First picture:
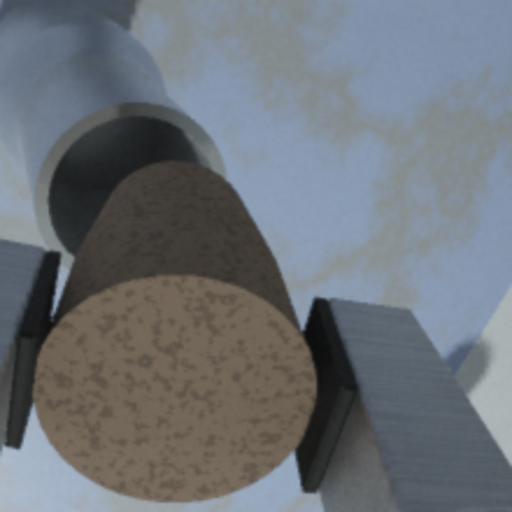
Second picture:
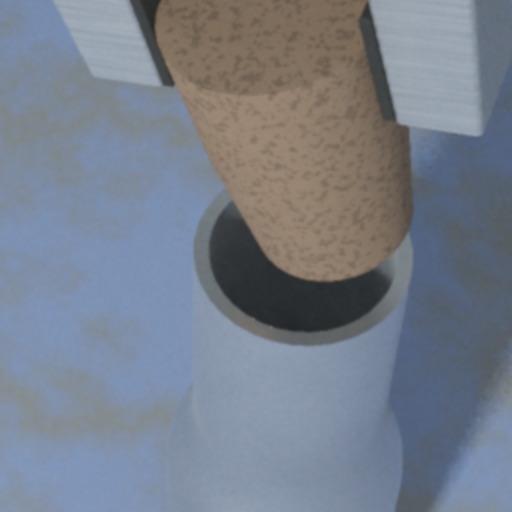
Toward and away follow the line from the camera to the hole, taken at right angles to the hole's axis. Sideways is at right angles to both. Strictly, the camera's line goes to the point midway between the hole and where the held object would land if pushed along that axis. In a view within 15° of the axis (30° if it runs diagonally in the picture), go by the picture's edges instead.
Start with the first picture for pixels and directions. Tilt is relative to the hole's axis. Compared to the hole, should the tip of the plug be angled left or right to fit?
Left.

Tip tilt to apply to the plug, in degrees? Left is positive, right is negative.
+12.8°

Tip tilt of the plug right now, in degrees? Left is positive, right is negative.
-12.8°

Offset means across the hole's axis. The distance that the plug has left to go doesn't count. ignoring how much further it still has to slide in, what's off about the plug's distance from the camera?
it's too far

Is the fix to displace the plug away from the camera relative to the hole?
No

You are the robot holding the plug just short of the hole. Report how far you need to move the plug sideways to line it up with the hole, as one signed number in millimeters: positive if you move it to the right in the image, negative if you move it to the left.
-2.7 mm

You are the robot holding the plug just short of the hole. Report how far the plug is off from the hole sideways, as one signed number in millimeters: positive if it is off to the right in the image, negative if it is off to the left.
+2.7 mm

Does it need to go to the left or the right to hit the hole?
left
